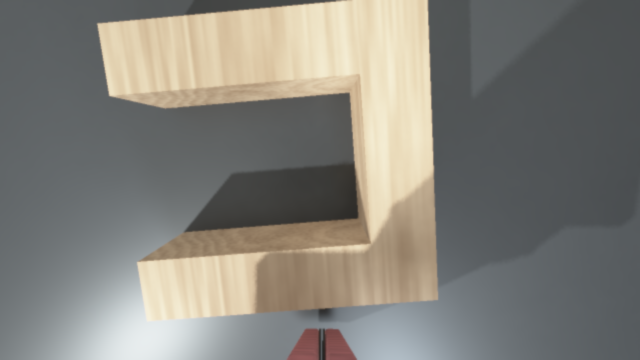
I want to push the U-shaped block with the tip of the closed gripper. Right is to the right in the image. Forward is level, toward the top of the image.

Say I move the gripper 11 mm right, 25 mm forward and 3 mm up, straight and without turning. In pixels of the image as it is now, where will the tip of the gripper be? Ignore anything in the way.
(351, 276)

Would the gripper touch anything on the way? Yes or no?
Yes

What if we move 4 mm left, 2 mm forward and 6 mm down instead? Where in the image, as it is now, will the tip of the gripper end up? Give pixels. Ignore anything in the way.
(312, 322)

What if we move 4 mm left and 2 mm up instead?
(311, 338)
